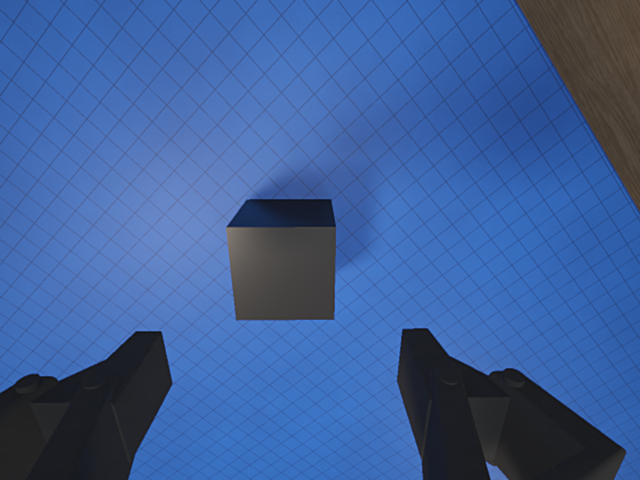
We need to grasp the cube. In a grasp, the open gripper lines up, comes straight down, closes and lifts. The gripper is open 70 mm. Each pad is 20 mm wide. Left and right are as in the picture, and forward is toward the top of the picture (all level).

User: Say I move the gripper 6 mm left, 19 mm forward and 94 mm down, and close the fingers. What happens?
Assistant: It's held firmly, and lifts cleanly.

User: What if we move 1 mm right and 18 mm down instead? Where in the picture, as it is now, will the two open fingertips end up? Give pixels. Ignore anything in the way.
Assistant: (191, 322) and (389, 320)

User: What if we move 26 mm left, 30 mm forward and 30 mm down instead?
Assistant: (113, 230) and (313, 229)

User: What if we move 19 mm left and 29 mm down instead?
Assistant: (148, 306) and (332, 304)

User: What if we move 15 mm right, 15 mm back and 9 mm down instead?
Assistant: (228, 376) and (432, 373)
